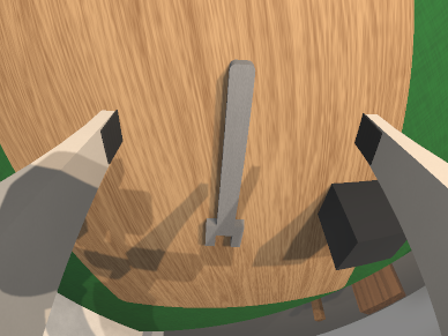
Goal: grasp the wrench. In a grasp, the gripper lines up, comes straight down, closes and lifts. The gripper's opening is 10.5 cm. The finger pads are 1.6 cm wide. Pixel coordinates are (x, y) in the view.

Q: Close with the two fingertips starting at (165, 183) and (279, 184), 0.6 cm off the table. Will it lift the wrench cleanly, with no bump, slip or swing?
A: Yes
